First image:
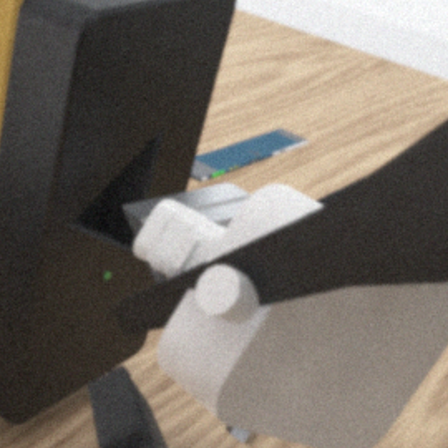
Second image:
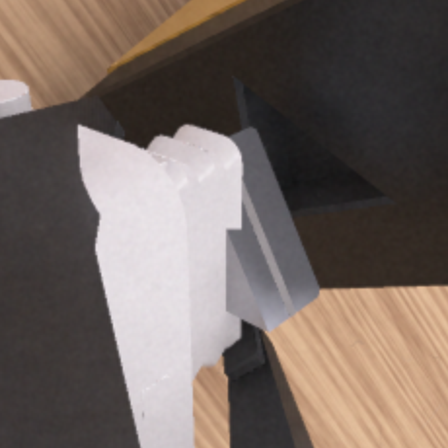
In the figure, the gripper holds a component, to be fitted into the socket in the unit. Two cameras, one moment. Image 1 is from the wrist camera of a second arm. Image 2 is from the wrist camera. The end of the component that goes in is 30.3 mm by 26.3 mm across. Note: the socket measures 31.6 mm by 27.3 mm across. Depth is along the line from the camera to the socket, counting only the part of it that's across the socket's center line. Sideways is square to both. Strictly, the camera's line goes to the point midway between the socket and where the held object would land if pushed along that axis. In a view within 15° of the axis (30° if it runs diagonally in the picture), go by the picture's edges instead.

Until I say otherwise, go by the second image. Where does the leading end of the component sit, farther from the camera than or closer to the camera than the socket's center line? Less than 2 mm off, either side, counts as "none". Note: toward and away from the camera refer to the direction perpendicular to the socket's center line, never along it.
none
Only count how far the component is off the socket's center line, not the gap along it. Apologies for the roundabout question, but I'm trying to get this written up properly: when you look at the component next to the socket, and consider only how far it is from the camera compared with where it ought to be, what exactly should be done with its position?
Move it closer to the camera
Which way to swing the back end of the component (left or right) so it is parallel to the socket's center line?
Right
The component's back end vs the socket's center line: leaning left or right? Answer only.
Left
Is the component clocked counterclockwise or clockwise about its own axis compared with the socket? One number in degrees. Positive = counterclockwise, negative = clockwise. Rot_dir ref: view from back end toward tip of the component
-27
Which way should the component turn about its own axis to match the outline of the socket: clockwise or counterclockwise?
Counterclockwise
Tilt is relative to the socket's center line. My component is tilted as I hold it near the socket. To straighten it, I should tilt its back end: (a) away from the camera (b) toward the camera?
a
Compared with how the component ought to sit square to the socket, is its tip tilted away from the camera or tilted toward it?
Away from the camera
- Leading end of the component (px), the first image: (169, 227)
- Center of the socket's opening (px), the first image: (123, 202)
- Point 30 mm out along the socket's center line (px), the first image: (233, 260)
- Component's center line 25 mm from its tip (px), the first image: (245, 279)
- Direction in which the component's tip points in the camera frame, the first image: [-0.48, -0.44, 0.76]
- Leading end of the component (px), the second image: (254, 219)
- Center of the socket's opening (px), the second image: (292, 170)
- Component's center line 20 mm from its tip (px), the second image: (174, 265)
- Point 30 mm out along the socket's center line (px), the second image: (193, 280)
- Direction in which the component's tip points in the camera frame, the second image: [0.70, -0.40, 0.60]
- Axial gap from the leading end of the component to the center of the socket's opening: 12.4 mm
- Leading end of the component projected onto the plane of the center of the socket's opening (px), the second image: (292, 177)
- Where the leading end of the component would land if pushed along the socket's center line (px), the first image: (126, 204)
